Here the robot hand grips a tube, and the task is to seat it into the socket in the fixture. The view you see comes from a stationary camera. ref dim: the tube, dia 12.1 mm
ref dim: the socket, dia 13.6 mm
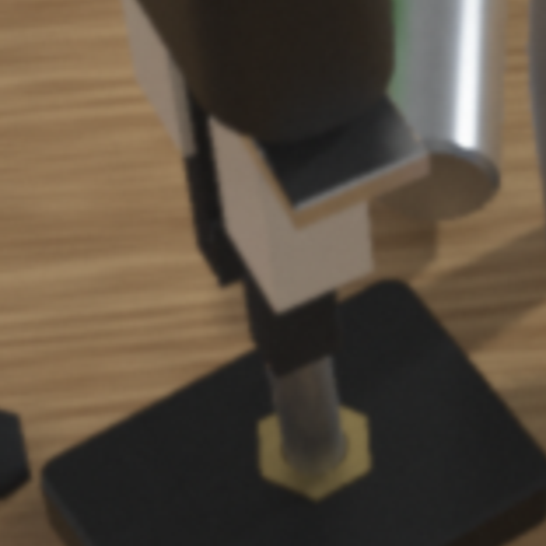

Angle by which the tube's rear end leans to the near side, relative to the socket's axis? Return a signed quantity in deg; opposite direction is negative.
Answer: +2
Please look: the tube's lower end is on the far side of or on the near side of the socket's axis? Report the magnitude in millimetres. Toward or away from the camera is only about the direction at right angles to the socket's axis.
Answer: near side, 2 mm
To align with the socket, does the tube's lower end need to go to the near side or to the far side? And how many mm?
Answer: far side, 2 mm
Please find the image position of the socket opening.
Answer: [314, 445]
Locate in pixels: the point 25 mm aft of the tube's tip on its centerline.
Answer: [302, 382]
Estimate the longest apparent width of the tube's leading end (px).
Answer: 61 px
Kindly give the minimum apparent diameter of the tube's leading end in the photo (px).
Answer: 52 px
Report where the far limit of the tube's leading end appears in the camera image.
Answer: [313, 422]
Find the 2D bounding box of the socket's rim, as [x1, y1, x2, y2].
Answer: [279, 417, 348, 474]
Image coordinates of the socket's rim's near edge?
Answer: [315, 474]
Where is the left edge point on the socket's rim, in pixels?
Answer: [279, 447]
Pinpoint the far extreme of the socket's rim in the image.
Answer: [312, 417]
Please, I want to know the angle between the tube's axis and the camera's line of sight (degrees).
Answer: 31 degrees
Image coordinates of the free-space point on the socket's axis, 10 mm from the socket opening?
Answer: [312, 418]
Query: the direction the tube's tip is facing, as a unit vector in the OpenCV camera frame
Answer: [0.00, 0.46, 0.89]
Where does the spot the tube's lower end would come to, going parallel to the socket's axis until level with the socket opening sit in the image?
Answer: [315, 454]
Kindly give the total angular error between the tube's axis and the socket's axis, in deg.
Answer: 4 degrees
